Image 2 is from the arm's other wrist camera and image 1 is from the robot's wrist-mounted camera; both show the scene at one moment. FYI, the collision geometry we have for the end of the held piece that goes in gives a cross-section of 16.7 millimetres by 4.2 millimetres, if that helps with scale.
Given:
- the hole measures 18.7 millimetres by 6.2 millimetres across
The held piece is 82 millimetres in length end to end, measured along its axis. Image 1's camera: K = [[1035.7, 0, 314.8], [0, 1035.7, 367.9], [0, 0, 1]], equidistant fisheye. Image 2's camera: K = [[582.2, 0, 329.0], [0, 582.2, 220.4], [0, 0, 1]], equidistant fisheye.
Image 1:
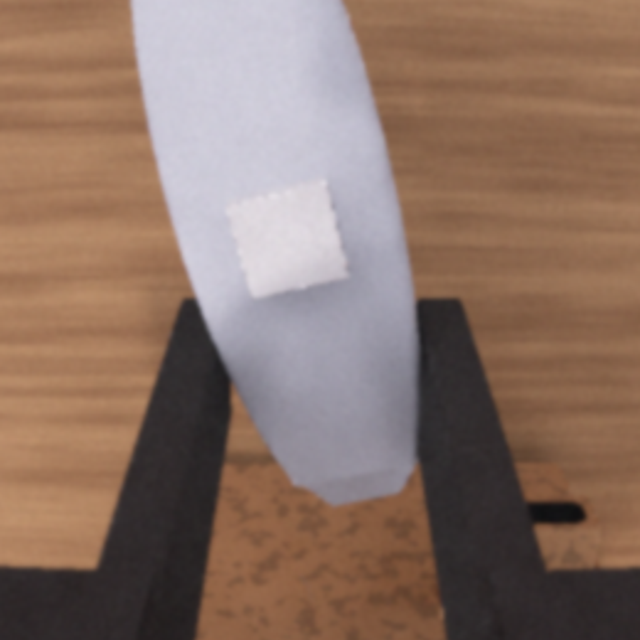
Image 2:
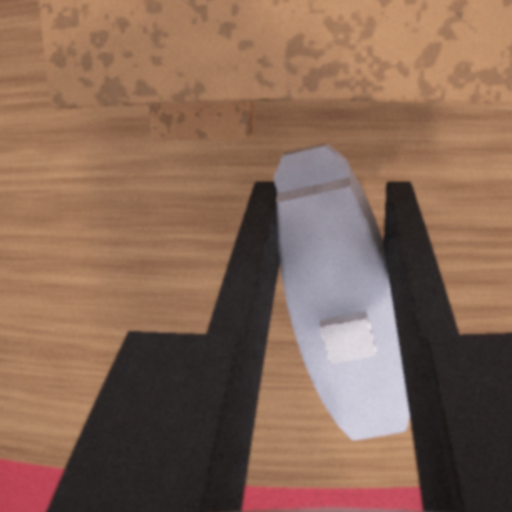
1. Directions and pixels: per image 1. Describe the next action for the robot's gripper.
Swing the held piece's tail end 13 deg to the right, pivoting on its tip. Move the held piece 22 mm to the right and 4 mm further from the camera. Then guide it straight in.

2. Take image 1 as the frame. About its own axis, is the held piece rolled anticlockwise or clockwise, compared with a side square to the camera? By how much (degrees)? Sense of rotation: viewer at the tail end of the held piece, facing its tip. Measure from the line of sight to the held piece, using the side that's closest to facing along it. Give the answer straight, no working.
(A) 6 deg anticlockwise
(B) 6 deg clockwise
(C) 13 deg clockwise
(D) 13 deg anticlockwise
B
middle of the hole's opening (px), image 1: [521, 512]
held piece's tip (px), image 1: [365, 494]
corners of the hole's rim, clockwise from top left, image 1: [454, 501], [580, 500], [590, 523], [459, 526]
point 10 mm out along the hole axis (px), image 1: [528, 451]
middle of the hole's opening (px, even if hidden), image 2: [204, 133]
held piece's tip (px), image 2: [304, 149]
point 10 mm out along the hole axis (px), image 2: [207, 176]
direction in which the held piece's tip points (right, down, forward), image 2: [-0.23, -0.88, -0.42]
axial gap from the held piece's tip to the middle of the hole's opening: 4 mm
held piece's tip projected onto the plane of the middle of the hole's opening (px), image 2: [304, 133]
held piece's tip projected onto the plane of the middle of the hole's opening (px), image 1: [365, 516]

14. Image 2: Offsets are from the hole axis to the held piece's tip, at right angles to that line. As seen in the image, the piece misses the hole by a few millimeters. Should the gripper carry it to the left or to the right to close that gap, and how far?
To the left, 22 mm

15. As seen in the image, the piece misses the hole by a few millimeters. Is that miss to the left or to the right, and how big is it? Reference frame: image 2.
To the right, 22 mm
